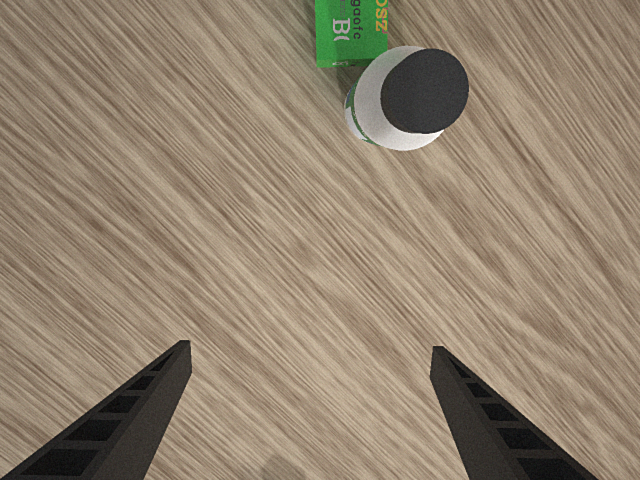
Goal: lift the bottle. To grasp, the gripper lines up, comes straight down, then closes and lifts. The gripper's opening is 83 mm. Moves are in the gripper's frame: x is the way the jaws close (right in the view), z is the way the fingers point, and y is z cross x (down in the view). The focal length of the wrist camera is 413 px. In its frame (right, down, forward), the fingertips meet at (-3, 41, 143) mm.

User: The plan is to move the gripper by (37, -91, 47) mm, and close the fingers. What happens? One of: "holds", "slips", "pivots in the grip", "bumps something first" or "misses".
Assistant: holds

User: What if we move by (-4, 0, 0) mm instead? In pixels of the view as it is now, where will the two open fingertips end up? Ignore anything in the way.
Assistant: (180, 356) and (420, 361)

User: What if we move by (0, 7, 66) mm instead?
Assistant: (230, 299) and (395, 303)

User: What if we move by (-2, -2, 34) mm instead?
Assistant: (209, 309) and (405, 314)

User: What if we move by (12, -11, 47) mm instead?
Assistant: (247, 279) and (432, 284)
